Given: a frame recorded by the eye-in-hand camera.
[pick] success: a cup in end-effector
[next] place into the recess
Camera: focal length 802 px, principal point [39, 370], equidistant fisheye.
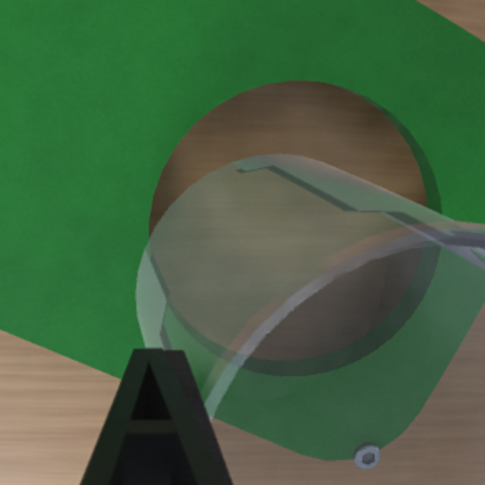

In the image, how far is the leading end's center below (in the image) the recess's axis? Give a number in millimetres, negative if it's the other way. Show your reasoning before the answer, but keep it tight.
Leading end at [268, 286], recess at [301, 235]
Gap along the axis ≈ 17.4 mm
Pushed straight in, it lands at [251, 257]
Its miss has a component of 25.5 px down in the image
Scale that way ≈ 5.44 px/mm
Offset = 25.5 / 5.44 = 4.7 mm
Final answer: 4.7

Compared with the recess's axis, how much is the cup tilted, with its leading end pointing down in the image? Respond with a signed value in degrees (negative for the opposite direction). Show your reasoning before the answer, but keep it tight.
Leading end at [268, 286]
30 mm back along its center line: [346, 379]
If it were straight, that would be at [309, 359]
The difference has a component of 20.2 px down in the image
At about 7.43 px/mm, that's 20.2 / 7.43 = 2.7 mm
Its tail end leans asin(2.7 / 30) = 5° that way, so its leading end points up in the image
Final answer: -5

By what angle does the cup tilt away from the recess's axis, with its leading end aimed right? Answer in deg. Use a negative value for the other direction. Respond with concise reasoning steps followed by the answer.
Leading end at [268, 286]
30 mm back along its center line: [346, 379]
If it were straight, that would be at [309, 359]
The difference has a component of 40.4 px right
At about 7.54 px/mm, that's 40.4 / 7.54 = 5.4 mm
Its tail end leans asin(5.4 / 30) = 10° that way, so its leading end points left
Final answer: -10

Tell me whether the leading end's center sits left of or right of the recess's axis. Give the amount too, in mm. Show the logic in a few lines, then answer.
Leading end at [268, 286], recess at [301, 235]
Gap along the axis ≈ 17.4 mm
Pushed straight in, it lands at [251, 257]
Its miss has a component of 47.9 px left
Scale that way ≈ 5.43 px/mm
Offset = 47.9 / 5.43 = 8.8 mm
Final answer: left, 8.8 mm
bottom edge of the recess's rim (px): [285, 376]
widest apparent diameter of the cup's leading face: 267 px
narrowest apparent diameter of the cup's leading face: 232 px
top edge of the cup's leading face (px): [284, 154]
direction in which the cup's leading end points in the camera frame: [-0.09, -0.48, 0.87]
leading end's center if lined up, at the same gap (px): [324, 261]
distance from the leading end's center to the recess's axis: 10.0 mm
